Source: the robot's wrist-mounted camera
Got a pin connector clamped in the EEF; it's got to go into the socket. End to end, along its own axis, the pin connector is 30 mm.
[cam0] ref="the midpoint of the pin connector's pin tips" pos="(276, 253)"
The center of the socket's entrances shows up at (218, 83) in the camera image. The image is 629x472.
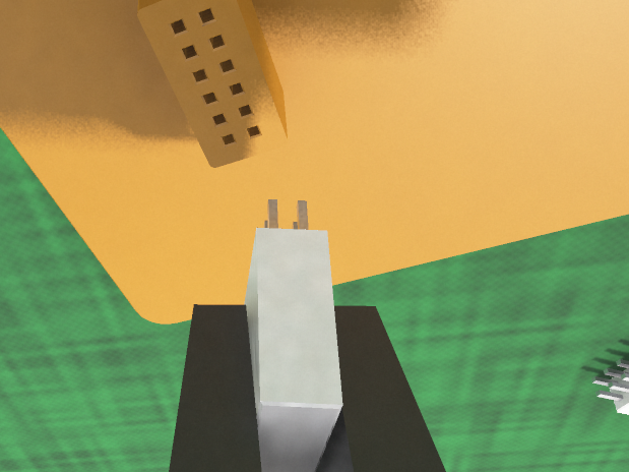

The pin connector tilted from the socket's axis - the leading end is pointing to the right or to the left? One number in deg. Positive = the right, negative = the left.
1
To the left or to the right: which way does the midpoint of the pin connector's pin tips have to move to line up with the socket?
left
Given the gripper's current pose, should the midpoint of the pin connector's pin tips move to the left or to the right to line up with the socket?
left
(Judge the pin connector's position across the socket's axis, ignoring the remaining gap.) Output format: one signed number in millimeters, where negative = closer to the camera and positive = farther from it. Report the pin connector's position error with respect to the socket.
15.3
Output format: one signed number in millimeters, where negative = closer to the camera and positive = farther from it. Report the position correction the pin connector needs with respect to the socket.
-15.3
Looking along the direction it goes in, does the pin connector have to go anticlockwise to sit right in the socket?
Yes
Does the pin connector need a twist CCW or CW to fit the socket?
It needs a 24° twist CCW.
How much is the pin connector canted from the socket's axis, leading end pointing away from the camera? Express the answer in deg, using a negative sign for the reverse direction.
0
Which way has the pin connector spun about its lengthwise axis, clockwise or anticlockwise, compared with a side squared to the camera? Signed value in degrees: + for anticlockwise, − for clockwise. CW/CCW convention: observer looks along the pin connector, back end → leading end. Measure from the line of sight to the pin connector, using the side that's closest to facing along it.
-9
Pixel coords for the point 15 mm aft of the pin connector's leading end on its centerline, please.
(280, 347)
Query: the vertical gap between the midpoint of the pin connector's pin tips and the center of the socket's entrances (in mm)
14.7 mm
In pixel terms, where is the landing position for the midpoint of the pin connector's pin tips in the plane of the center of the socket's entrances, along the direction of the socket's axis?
(271, 173)
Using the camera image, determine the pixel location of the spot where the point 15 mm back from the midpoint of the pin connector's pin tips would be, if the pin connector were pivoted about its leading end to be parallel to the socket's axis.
(283, 348)
